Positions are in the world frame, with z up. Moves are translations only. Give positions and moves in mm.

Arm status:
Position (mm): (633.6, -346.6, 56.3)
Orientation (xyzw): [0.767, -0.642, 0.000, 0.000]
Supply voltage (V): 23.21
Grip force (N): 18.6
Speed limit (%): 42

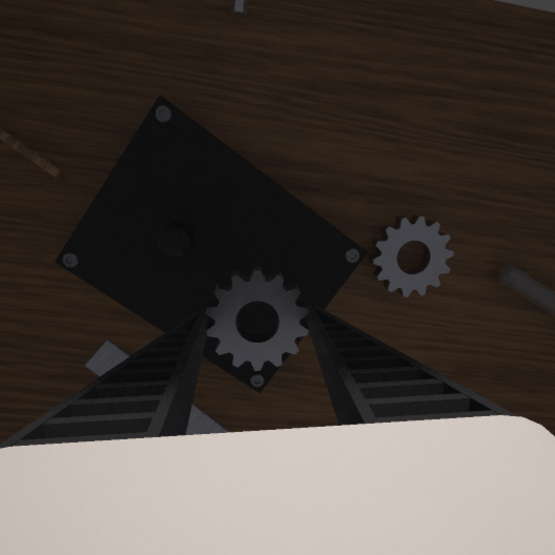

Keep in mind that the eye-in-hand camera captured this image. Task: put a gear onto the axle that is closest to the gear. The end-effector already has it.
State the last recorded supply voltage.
23.21 V
